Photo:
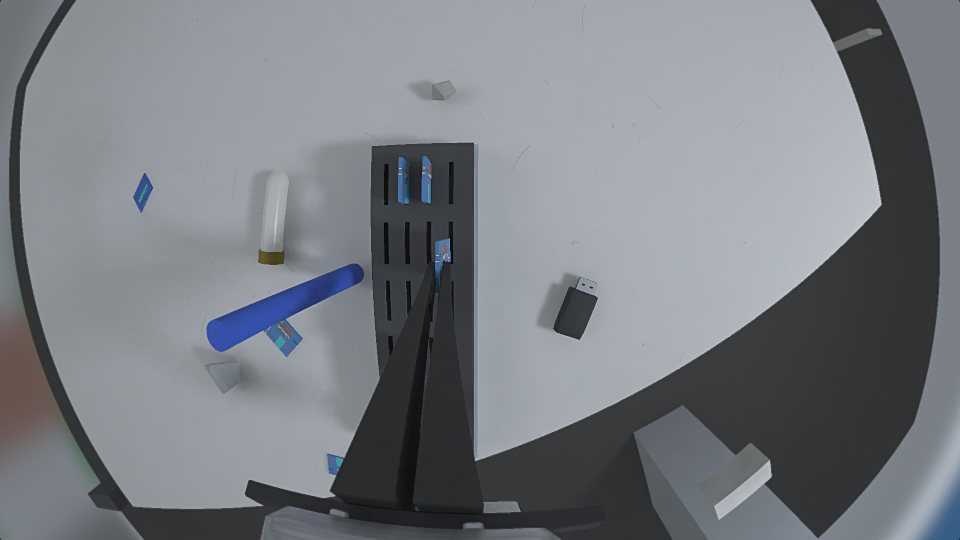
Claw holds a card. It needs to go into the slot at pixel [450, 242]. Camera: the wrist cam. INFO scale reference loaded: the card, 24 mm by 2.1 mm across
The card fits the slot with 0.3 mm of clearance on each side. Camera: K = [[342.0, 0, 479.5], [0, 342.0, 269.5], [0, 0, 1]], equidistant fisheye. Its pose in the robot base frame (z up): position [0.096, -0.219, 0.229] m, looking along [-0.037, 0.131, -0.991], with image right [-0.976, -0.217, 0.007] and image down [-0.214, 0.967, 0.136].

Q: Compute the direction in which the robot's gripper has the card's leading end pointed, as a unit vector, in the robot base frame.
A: [-0.08, -0.02, -1.00]
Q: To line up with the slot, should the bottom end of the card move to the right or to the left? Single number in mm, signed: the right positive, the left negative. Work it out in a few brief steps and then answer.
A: Leading end at [448, 260], slot at [450, 242]
Gap along the axis ≈ 8.1 mm
Pushed straight in, it lands at [449, 258]
Its miss has a component of 1.3 px to the left
Scale that way ≈ 1.73 px/mm
Offset = 1.3 / 1.73 = 0.8 mm
Answer: 0.8
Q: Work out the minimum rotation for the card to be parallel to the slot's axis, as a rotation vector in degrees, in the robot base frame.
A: [1, -4, 0]
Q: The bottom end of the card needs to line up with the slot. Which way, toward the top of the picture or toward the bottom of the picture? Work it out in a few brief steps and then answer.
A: Leading end at [448, 260], slot at [450, 242]
Gap along the axis ≈ 8.1 mm
Pushed straight in, it lands at [449, 258]
Its miss has a component of 15.8 px toward the bottom of the picture
Scale that way ≈ 1.73 px/mm
Offset = 15.8 / 1.73 = 9.1 mm
Answer: Up
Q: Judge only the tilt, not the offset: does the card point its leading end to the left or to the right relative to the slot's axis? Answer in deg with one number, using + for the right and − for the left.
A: 4
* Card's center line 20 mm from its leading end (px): [442, 264]
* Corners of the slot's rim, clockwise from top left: [448, 221], [453, 221], [453, 264], [448, 264]
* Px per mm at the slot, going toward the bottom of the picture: 1.7
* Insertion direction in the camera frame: [-0.01, -0.14, 0.99]
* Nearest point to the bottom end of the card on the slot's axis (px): [449, 243]
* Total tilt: 4 degrees
